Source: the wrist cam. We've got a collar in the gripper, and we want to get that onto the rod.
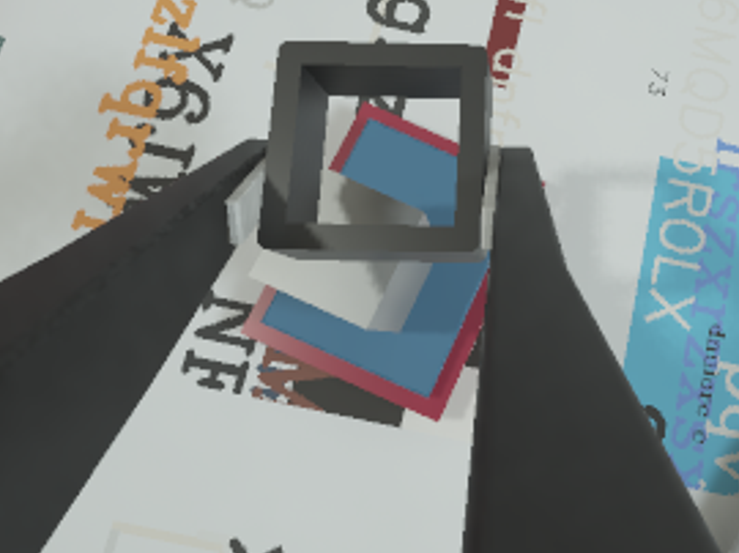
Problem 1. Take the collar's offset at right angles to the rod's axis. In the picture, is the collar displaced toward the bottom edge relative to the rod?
No
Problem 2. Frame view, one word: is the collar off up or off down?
up
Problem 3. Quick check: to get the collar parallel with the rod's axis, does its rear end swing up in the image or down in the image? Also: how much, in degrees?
0 deg
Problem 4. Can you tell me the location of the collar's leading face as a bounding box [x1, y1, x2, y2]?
[290, 74, 493, 263]
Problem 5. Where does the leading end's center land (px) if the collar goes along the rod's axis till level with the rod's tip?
[406, 188]
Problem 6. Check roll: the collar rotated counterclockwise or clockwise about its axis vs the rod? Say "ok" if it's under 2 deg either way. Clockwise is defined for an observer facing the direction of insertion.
counterclockwise
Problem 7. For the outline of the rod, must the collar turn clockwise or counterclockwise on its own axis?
clockwise
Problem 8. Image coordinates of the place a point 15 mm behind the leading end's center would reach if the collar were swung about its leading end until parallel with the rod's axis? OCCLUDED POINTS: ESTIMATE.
[384, 144]
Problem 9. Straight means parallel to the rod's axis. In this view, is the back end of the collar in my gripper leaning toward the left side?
Yes
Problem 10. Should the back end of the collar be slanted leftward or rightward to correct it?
It should be slanted rightward.
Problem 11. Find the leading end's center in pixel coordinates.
[395, 166]
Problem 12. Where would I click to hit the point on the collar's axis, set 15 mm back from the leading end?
[377, 144]
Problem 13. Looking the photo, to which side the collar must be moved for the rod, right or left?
Left
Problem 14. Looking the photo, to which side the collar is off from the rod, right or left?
Right
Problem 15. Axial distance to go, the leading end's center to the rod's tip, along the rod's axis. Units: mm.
Unclear from nearly end-on: about 7 to 23 mm. A look from the side would help.
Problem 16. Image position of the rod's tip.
[337, 243]
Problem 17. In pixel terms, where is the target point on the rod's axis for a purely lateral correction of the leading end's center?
[316, 228]
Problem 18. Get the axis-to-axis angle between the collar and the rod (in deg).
4 deg
